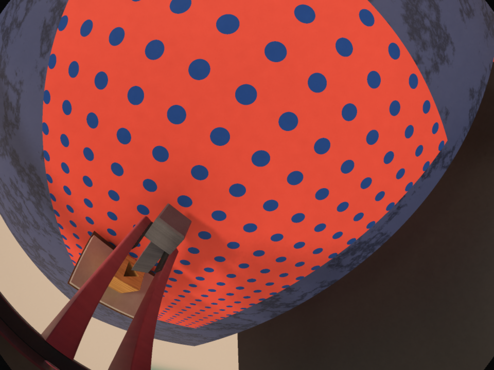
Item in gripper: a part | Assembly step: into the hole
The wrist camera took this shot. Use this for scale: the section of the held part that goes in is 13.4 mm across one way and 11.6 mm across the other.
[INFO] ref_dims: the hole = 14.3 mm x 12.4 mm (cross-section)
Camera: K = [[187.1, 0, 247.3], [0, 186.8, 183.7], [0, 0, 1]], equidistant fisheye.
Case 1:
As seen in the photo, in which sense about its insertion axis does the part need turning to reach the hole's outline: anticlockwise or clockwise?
anticlockwise

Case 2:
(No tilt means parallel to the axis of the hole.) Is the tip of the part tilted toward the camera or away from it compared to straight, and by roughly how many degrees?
Away from the camera, 2°

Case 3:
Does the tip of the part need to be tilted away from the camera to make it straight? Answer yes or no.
no

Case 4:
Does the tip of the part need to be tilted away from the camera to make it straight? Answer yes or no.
no

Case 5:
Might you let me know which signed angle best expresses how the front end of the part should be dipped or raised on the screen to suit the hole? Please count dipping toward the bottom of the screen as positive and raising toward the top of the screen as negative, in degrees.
-18°

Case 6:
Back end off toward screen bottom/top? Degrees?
Toward screen top, 18°
